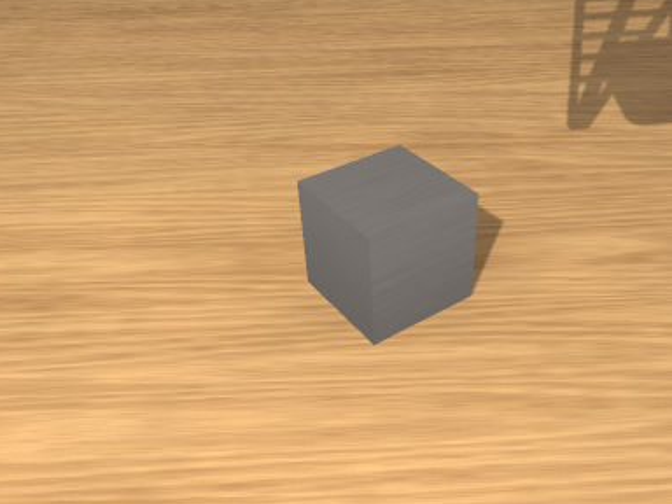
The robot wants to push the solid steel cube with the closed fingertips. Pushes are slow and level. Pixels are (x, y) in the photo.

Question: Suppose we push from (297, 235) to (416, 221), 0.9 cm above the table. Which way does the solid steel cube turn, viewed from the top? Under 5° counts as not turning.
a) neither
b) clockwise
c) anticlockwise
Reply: b
